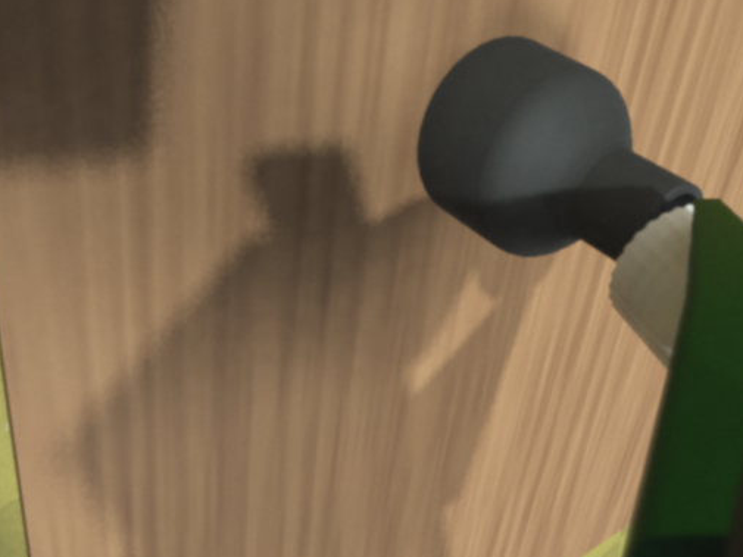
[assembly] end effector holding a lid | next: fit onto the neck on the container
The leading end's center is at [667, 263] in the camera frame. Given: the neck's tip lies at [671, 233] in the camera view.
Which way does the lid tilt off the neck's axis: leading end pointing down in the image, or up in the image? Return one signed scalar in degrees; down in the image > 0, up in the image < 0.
-11
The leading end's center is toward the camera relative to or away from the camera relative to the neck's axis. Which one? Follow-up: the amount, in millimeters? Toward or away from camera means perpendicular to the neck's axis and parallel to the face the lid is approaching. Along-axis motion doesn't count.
Toward, 3.1 mm
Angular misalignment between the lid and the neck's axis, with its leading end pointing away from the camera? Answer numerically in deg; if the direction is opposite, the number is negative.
+9
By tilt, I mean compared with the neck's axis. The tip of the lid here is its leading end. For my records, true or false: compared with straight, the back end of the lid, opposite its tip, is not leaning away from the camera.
True
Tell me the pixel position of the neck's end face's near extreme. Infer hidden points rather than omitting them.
[648, 219]
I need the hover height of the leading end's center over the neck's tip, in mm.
4.1 mm
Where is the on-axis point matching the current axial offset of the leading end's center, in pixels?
[688, 244]
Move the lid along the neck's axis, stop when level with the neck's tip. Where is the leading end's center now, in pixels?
[650, 253]
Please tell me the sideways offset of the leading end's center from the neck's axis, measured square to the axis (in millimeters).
5.8 mm
